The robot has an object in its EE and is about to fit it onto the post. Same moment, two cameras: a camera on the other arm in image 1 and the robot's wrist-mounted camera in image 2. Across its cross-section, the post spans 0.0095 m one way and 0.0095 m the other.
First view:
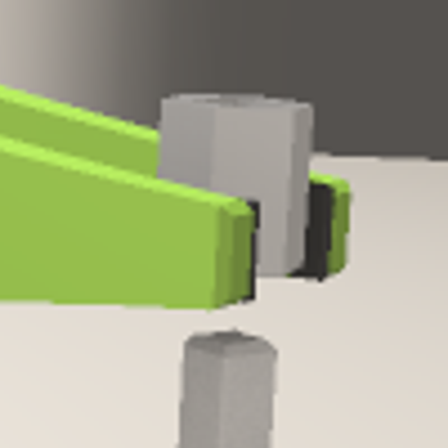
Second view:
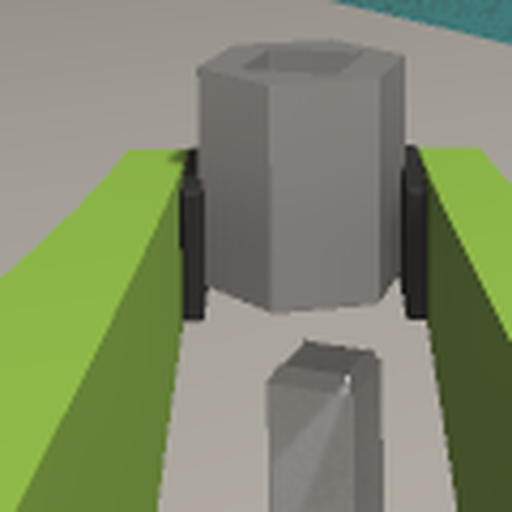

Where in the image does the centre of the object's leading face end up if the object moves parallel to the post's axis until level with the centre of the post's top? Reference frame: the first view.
(224,332)
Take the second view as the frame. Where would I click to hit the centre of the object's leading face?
(304,276)
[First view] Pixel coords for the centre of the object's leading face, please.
(228,265)
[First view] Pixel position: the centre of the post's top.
(230,337)
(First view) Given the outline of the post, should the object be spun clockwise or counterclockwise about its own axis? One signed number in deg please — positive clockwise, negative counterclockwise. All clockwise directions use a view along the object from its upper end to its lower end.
4
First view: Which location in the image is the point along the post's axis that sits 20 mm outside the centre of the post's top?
(239,190)
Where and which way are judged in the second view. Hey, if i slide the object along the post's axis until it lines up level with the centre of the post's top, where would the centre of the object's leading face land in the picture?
(305,366)
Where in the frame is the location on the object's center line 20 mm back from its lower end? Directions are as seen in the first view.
(237,117)
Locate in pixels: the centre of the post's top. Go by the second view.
(325,357)
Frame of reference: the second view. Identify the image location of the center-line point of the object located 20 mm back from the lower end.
(302,82)
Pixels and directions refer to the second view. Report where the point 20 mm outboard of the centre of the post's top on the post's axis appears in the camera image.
(324,167)
